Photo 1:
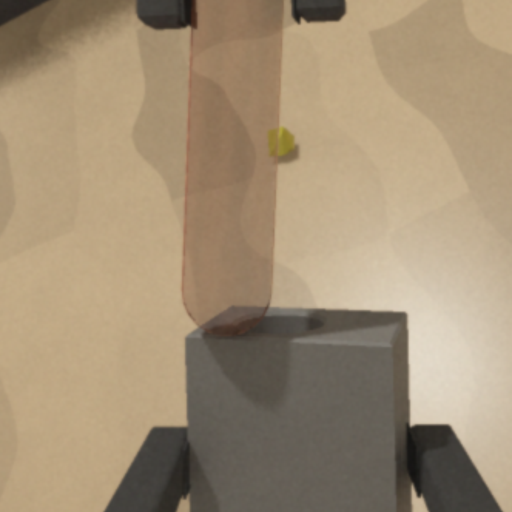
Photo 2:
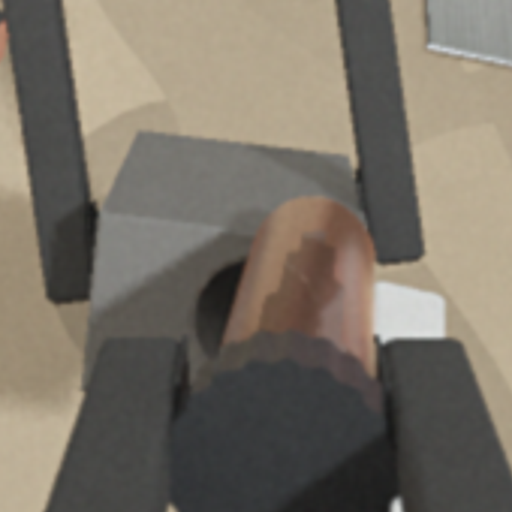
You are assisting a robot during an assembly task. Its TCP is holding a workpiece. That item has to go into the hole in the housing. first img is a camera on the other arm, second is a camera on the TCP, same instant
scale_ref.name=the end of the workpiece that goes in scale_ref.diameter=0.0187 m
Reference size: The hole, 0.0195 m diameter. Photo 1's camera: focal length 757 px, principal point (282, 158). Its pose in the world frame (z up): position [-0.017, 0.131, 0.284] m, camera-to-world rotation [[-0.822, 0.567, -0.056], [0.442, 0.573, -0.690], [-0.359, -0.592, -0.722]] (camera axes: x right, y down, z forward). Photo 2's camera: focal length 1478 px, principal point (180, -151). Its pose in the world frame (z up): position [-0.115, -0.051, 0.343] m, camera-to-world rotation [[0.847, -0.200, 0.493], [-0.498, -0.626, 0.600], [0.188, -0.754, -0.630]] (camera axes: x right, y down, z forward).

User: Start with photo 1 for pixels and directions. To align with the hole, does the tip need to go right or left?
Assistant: right

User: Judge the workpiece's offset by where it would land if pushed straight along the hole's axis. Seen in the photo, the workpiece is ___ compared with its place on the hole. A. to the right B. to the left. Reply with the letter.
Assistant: B

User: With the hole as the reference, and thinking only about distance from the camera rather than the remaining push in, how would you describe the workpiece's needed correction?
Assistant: Further from the camera

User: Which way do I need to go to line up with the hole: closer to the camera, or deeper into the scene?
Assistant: Deeper into the scene.

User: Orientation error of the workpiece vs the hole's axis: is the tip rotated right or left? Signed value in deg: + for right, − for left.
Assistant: -4

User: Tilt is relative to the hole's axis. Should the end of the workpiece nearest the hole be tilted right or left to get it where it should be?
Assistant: right

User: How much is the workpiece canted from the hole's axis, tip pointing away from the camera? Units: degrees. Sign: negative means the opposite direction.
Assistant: +1
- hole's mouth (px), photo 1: (280, 321)
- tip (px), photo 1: (225, 334)
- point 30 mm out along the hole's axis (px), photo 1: (276, 185)
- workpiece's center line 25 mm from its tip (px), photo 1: (230, 213)
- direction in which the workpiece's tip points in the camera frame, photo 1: [-0.04, 1.00, 0.03]
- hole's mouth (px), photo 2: (255, 322)
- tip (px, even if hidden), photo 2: (315, 244)
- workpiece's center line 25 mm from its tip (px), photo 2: (308, 291)
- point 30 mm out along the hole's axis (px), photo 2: (253, 392)
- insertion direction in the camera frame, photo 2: [0.06, 0.00, 1.00]
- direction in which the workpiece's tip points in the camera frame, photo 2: [0.13, 0.00, 0.99]
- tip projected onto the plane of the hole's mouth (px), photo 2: (315, 243)
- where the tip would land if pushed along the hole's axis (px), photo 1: (225, 335)

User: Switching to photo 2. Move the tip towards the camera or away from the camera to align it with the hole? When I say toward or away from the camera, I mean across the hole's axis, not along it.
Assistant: away

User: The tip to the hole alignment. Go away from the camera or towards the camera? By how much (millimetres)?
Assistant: 12 mm away
